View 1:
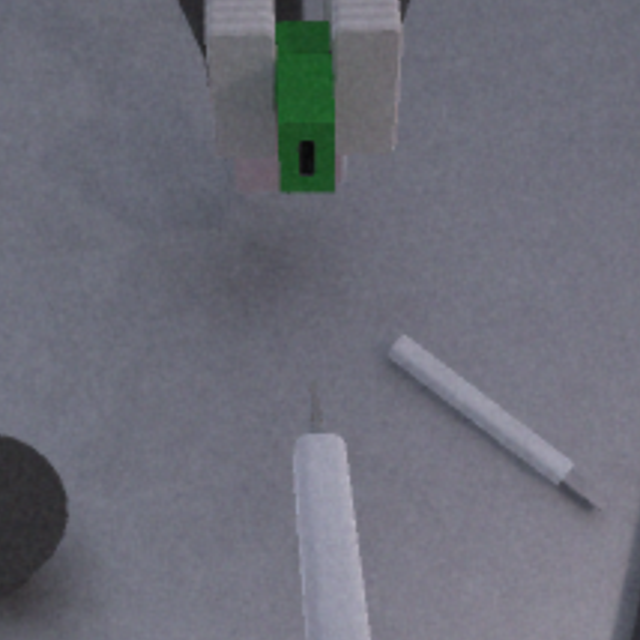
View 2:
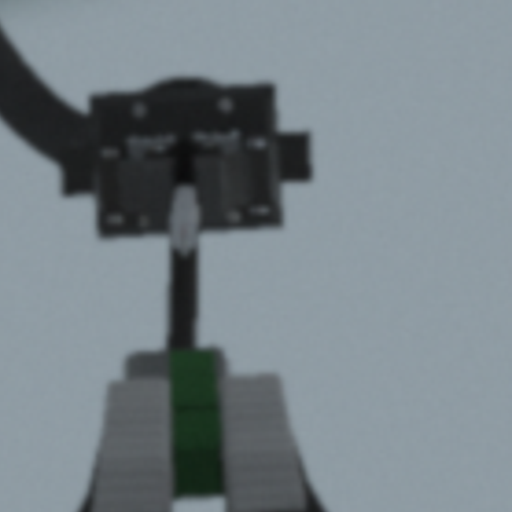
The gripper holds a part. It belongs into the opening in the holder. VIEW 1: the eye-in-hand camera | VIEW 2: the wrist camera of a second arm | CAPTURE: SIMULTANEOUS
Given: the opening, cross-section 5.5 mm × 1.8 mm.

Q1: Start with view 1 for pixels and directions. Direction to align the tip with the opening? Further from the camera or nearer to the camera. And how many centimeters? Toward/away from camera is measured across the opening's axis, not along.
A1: nearer, 0.59 cm

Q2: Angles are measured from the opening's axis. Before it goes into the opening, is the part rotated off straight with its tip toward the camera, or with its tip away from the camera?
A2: It's rotated with its tip away from the camera.

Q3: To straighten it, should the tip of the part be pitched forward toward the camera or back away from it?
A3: The tip should be pitched forward toward the camera.

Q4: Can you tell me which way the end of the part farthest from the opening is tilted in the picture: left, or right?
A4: Right

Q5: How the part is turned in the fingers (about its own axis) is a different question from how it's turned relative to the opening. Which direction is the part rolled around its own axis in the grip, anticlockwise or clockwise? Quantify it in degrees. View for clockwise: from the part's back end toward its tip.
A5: clockwise, 0.9°
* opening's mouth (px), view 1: (306, 158)
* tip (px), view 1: (313, 395)
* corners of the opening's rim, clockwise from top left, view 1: (300, 142), (313, 141), (313, 174), (300, 175)
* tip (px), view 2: (183, 246)
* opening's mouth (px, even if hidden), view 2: (192, 377)
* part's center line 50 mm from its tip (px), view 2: (185, 210)
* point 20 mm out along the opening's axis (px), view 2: (188, 316)
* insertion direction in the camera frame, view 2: [0.05, 0.33, -0.94]
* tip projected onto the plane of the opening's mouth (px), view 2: (189, 349)
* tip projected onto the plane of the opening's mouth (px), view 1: (305, 193)
